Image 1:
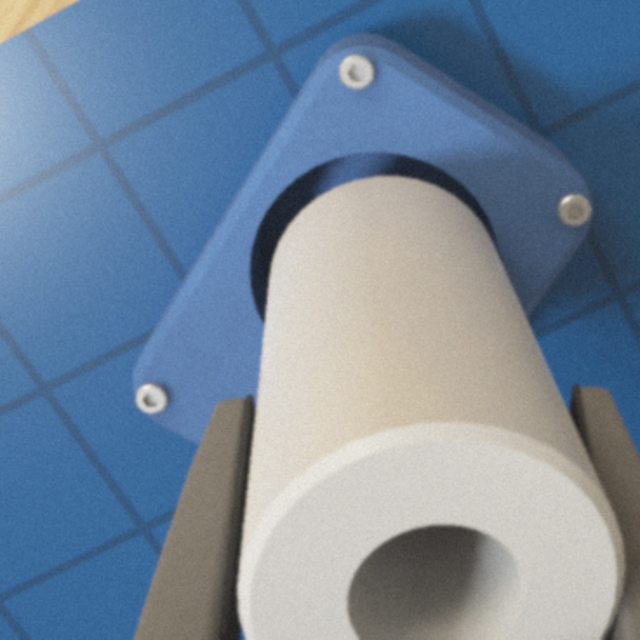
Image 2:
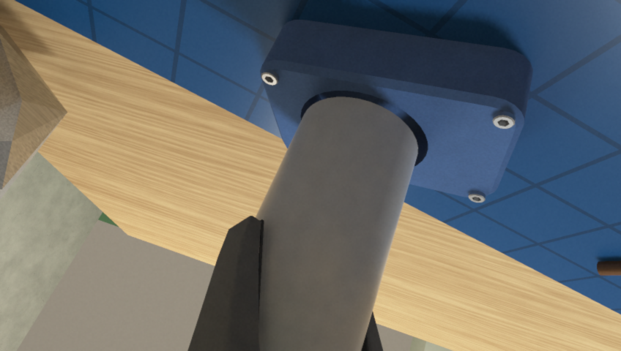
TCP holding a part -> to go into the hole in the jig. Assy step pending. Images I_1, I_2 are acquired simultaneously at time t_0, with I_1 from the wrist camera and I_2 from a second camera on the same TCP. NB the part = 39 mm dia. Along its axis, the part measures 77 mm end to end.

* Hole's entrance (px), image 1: x=376, y=274
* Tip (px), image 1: x=385, y=285
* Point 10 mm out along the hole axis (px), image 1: x=376, y=296
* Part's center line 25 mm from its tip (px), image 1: x=396, y=354
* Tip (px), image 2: x=358, y=140
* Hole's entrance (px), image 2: x=362, y=135
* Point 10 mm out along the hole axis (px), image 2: x=352, y=159
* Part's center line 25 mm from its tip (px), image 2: x=334, y=203
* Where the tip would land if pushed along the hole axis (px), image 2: x=361, y=132
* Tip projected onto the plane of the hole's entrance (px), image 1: x=385, y=278
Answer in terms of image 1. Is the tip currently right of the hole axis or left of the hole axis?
Right
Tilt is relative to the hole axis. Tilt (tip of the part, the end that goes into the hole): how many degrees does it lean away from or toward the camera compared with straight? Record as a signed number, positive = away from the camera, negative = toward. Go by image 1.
-3°
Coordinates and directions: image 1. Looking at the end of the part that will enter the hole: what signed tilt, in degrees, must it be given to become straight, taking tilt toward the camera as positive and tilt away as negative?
-3°
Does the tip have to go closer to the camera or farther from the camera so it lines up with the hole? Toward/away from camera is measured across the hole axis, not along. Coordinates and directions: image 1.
Closer
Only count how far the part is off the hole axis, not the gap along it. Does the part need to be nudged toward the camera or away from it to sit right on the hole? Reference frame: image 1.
Toward it
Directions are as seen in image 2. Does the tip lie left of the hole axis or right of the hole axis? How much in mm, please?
0.7 mm left
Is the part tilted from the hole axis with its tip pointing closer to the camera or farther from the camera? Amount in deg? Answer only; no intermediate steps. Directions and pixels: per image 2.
4° farther
